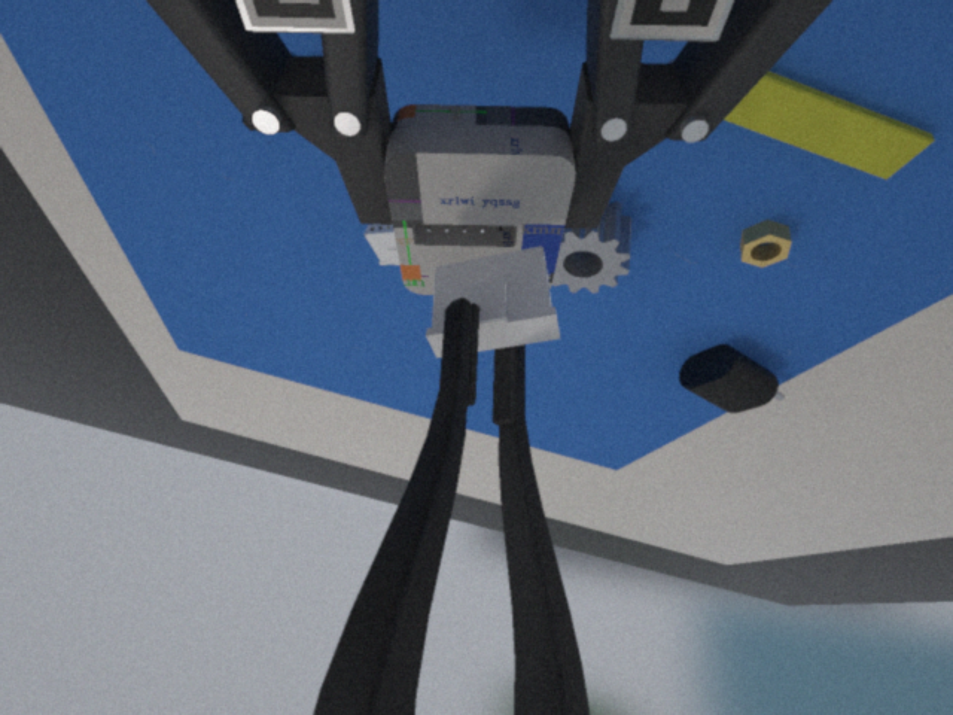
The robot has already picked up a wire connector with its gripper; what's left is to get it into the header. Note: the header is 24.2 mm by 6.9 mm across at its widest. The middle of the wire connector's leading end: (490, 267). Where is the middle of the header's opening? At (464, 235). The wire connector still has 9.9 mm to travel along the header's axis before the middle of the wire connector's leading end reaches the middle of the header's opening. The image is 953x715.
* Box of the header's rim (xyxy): [411, 223, 517, 247]
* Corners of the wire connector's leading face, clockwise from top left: (434, 265), (542, 245), (546, 268), (443, 287)
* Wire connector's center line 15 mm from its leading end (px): (492, 316)
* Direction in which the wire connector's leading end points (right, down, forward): [-0.01, -0.79, 0.62]
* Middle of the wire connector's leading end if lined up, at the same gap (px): (463, 268)
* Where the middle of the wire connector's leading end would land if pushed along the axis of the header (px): (491, 234)
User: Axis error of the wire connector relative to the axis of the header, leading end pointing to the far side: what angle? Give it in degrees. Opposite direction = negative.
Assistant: +7
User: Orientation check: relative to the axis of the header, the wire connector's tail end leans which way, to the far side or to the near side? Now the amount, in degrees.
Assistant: 7 degrees to the near side
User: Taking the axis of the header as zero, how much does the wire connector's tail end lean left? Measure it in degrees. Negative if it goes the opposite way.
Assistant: -1
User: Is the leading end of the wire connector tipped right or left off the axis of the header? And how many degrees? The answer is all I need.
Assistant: 1 degree left
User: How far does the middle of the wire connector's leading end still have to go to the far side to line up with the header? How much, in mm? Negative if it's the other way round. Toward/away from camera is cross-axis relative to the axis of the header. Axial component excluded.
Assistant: +1
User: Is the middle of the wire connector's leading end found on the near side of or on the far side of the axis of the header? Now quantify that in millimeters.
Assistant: 1 mm to the near side
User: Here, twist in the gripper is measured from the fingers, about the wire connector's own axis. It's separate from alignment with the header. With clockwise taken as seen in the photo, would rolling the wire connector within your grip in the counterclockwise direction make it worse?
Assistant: No
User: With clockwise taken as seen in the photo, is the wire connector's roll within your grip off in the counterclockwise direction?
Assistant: No
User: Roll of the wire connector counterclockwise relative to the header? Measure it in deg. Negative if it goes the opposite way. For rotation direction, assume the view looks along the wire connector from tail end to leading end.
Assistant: +14
